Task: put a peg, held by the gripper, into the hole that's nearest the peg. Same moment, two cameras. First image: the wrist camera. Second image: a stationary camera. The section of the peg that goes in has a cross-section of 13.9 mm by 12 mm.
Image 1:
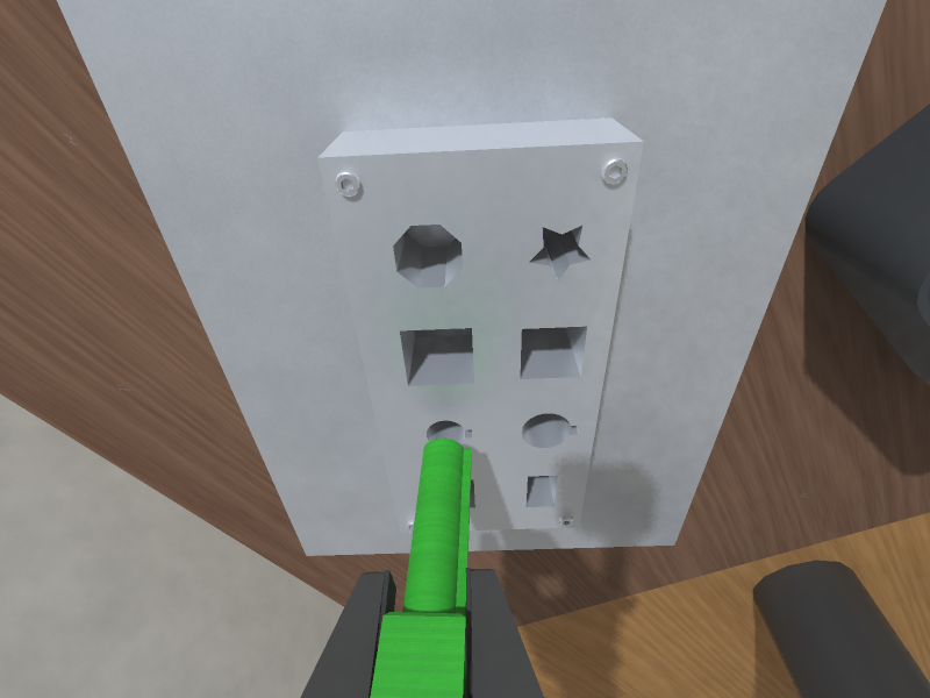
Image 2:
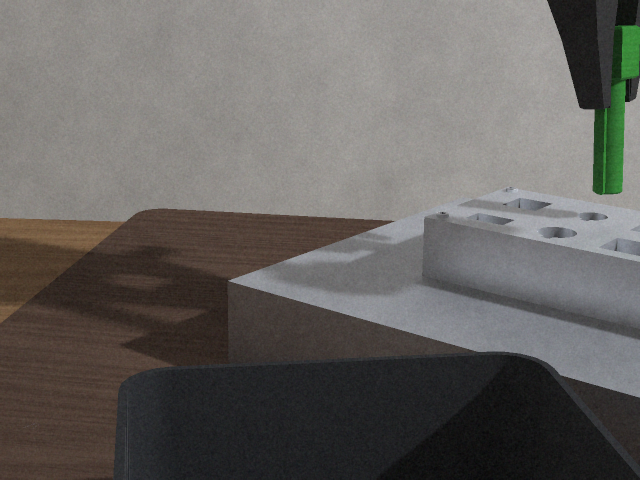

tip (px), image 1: [444, 449]
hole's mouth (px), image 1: [446, 434]
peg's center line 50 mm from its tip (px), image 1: [427, 645]
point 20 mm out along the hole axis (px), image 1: [444, 487]
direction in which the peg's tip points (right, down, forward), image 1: [0.04, -0.65, 0.75]
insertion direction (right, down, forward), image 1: [0.00, -0.59, 0.81]
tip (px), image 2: [607, 192]
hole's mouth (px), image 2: [592, 216]
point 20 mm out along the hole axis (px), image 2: [596, 169]
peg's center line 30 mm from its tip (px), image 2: [609, 119]
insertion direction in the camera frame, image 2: [-0.01, 0.96, 0.28]
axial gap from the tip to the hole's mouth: 1.1 cm
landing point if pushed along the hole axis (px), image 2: [605, 218]
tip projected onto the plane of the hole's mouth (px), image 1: [445, 421]

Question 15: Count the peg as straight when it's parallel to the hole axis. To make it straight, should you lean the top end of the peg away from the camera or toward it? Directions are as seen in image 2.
toward

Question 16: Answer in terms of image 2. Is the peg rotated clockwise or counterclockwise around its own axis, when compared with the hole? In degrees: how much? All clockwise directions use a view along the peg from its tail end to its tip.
0 degrees

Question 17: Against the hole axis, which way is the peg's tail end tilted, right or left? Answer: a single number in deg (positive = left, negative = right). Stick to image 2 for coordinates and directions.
+3

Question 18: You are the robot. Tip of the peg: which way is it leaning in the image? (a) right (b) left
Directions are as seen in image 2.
a

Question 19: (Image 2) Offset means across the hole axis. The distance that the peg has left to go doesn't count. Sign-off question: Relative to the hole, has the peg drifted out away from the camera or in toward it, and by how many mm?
In toward the camera, 3 mm

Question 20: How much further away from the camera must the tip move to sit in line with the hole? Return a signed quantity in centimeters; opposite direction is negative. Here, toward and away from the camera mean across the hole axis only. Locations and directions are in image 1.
+0.6
